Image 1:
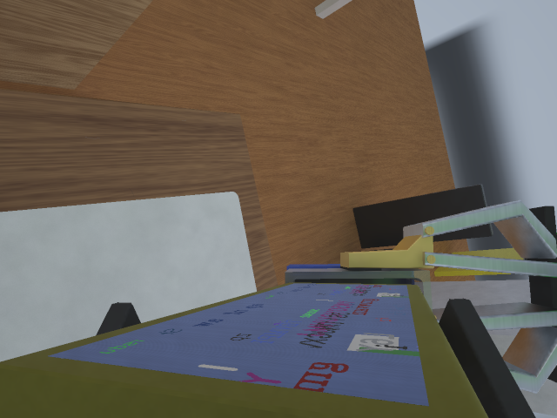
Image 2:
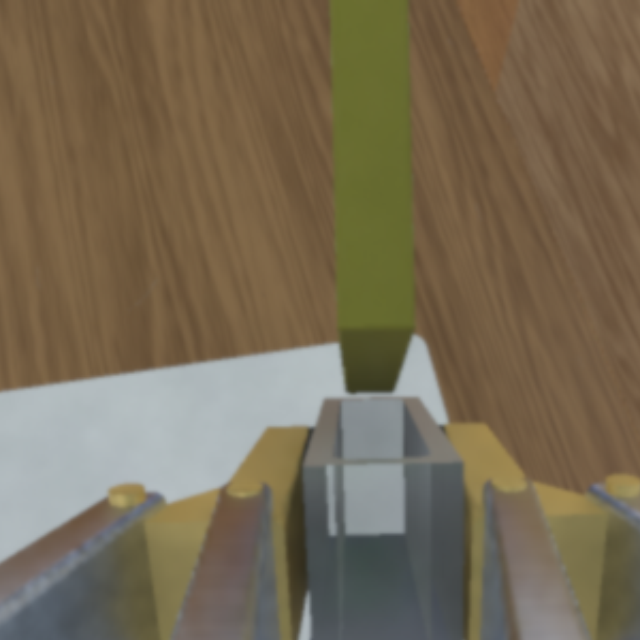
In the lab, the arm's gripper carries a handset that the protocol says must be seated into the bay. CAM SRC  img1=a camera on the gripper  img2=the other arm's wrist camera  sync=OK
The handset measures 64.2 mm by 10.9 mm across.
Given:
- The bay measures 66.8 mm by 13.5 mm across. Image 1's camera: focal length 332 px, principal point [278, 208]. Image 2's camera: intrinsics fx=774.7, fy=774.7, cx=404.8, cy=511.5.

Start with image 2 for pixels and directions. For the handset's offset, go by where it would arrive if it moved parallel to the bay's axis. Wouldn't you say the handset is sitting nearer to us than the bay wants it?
No
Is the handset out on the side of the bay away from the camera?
Yes
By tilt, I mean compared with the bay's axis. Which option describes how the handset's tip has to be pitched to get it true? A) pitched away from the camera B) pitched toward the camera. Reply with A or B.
A
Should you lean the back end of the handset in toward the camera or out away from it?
toward
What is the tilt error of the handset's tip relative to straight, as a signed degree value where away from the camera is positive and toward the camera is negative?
-14.4°
